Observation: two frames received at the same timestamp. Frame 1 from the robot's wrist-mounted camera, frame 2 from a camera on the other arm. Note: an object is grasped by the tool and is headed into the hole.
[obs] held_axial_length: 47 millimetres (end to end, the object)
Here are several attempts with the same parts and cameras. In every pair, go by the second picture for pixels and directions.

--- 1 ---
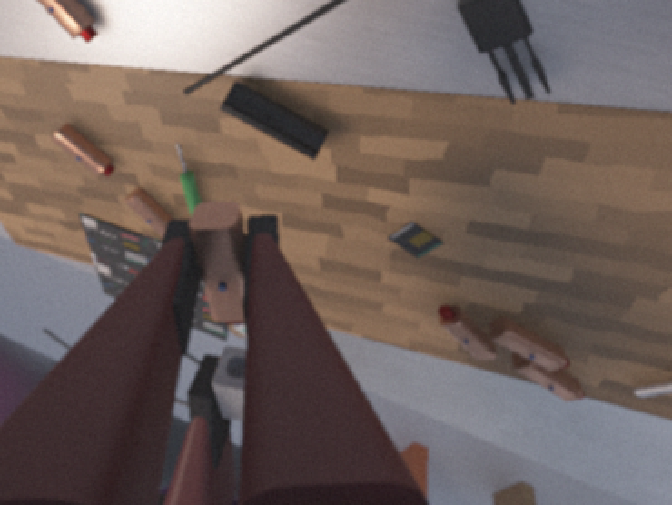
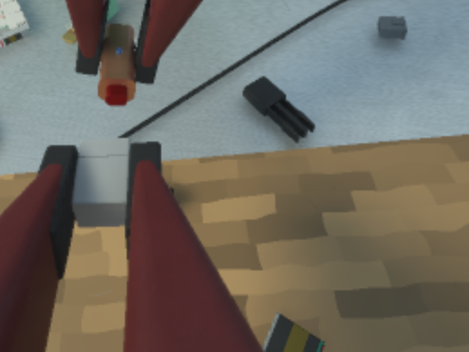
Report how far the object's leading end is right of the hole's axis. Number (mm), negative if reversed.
+2
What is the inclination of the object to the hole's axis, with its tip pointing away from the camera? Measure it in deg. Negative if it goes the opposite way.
-2.0
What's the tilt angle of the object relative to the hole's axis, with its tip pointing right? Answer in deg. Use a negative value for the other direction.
+1.0
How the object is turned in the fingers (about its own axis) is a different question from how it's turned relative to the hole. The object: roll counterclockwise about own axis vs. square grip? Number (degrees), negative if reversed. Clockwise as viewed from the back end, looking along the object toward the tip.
-5.0
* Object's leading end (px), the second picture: [116, 100]
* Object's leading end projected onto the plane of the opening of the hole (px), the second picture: [112, 156]

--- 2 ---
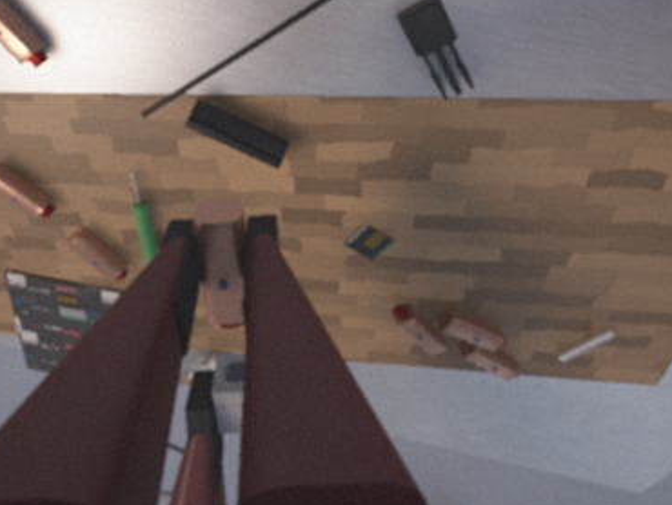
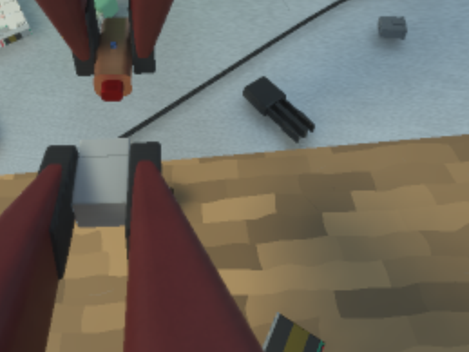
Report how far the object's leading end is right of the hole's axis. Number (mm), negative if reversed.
0
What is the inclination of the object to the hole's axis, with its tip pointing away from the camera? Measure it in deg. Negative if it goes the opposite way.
0.0
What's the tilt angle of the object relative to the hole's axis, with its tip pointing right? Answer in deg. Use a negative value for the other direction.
0.0
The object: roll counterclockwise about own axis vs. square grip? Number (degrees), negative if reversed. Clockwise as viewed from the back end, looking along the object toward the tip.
0.0
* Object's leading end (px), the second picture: [111, 96]
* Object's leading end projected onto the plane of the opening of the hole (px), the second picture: [107, 151]

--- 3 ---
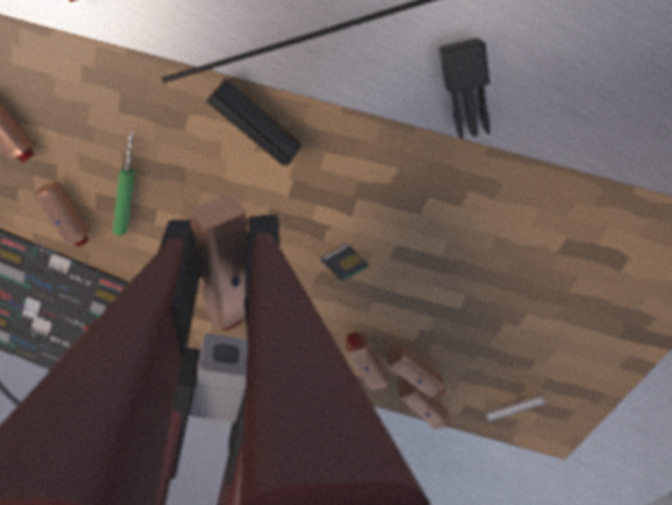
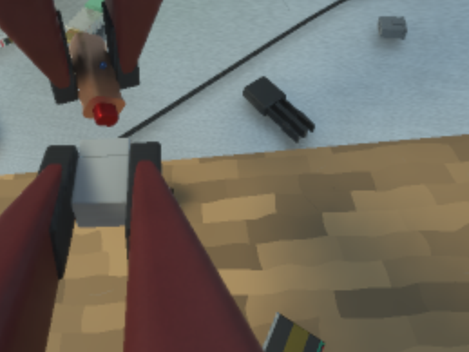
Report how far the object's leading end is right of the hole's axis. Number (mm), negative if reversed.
-1
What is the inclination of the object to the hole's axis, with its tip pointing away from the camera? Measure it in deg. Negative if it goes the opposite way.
+0.3
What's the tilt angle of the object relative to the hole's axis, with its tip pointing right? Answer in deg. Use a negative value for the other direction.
+16.0
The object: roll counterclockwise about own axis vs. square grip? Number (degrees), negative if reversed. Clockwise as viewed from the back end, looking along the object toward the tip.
+31.4
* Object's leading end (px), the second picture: [107, 120]
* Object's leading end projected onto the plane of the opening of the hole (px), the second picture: [104, 152]

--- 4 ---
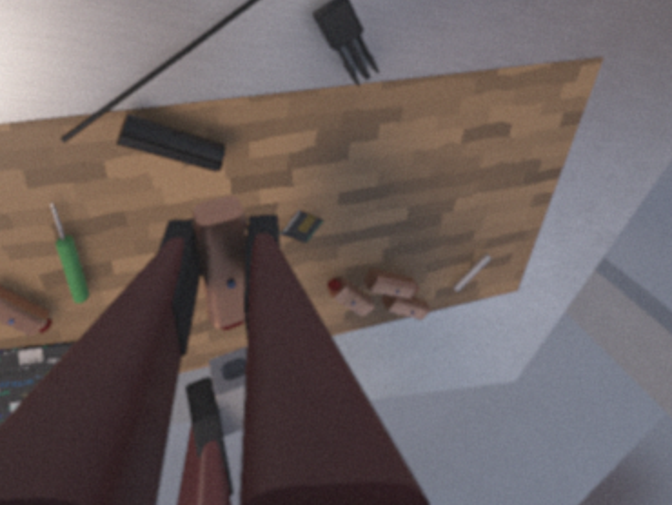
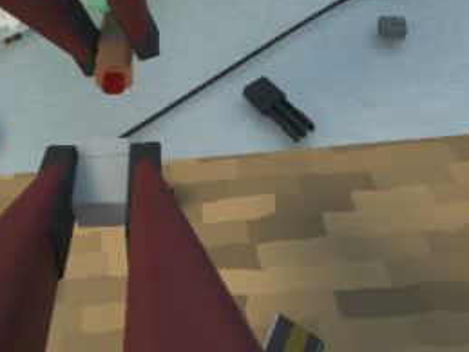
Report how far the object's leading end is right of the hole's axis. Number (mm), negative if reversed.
0
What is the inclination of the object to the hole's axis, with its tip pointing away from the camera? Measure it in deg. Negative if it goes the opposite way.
0.0
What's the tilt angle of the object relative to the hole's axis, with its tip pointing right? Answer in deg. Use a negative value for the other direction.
0.0
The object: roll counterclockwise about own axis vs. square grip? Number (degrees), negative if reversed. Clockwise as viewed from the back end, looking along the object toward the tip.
+19.6
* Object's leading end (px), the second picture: [113, 88]
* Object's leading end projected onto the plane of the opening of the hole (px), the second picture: [108, 146]

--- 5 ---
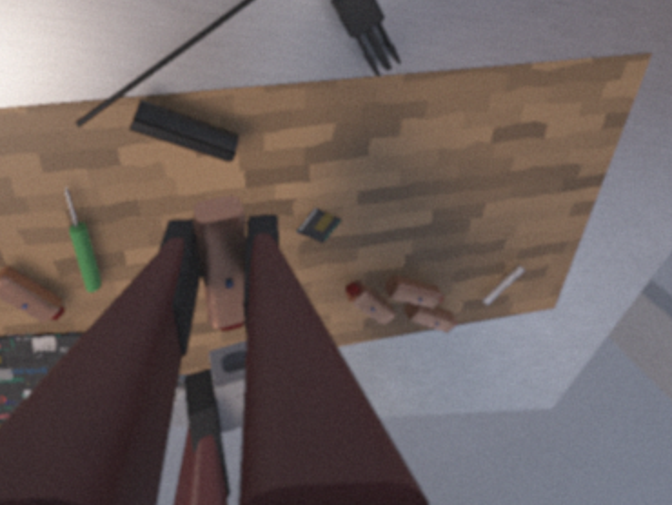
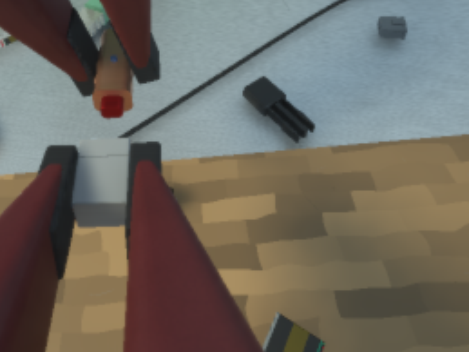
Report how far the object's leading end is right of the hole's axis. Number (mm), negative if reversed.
0
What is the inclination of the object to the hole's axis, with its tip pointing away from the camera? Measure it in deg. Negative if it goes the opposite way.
0.0
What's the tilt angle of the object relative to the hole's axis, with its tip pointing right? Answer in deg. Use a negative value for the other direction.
-0.4
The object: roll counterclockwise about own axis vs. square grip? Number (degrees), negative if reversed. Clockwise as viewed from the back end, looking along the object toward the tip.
+15.4
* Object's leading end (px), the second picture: [111, 113]
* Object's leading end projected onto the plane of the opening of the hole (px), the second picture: [108, 151]

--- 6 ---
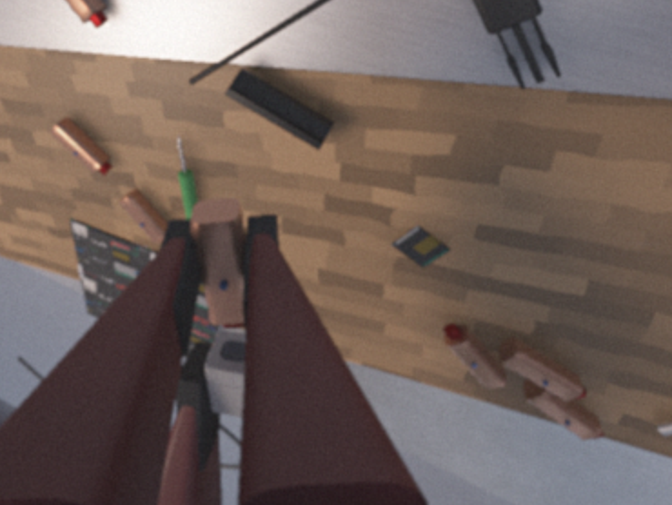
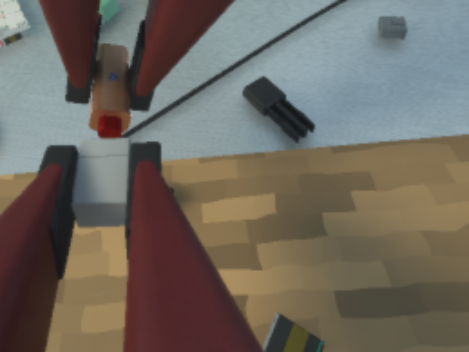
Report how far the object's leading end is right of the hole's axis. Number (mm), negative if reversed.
0
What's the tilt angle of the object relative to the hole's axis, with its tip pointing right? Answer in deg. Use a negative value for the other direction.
+2.5
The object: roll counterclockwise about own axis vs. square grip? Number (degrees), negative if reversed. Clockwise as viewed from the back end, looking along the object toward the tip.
0.0
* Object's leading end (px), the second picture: [109, 134]
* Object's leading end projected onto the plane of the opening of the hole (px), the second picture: [108, 157]
